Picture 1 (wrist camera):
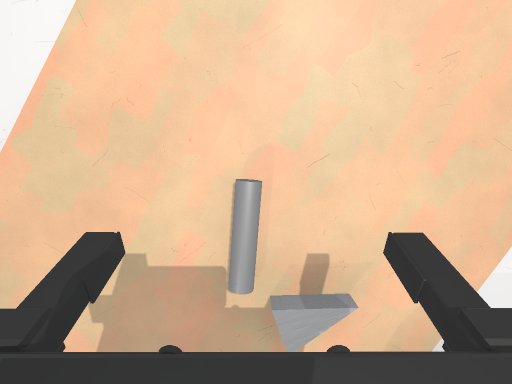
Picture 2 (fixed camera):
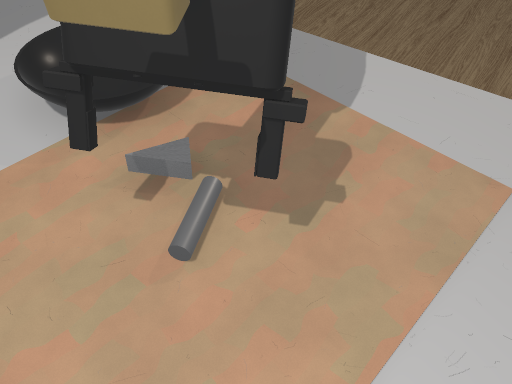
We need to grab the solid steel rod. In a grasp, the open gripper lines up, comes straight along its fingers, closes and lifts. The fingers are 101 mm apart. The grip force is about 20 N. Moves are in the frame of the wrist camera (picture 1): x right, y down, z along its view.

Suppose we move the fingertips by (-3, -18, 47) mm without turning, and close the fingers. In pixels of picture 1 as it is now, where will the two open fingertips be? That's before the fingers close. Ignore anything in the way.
(158, 194) and (340, 194)

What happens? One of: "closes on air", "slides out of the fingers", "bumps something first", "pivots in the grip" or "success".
closes on air
